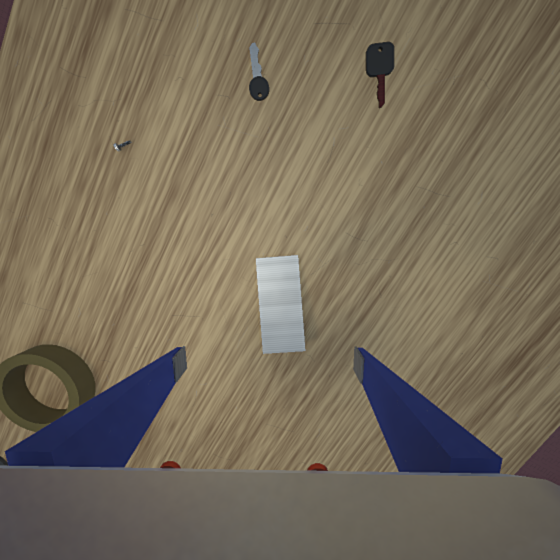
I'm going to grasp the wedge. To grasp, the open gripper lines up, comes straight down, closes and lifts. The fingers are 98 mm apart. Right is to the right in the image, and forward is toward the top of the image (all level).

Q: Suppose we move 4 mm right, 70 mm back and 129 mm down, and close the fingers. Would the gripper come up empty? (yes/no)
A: yes

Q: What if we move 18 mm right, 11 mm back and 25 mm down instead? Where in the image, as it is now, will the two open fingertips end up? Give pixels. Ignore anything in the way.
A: [227, 353] and [368, 354]

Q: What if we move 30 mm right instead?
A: [236, 357] and [405, 358]

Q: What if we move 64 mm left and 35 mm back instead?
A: [89, 408] and [245, 409]

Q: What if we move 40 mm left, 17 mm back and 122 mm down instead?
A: [196, 315] and [285, 315]
